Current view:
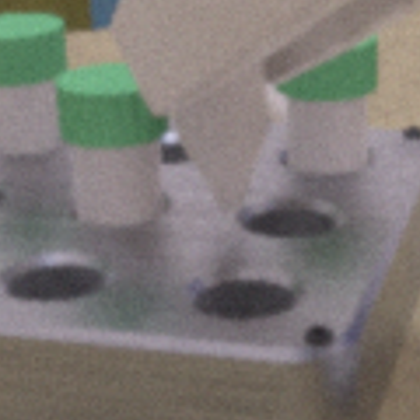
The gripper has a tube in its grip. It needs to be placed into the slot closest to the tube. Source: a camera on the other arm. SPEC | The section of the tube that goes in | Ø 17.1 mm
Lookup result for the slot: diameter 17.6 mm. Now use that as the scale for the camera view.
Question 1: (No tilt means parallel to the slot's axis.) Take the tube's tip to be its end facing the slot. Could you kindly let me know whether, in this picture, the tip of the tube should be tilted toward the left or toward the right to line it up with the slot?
The tip should be tilted toward the left.
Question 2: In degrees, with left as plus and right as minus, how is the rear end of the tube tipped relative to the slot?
+4°
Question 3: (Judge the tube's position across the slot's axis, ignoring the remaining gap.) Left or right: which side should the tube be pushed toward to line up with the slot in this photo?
right
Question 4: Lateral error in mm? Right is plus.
-11.0 mm
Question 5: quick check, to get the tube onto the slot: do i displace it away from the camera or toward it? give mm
away from the camera, 3.0 mm
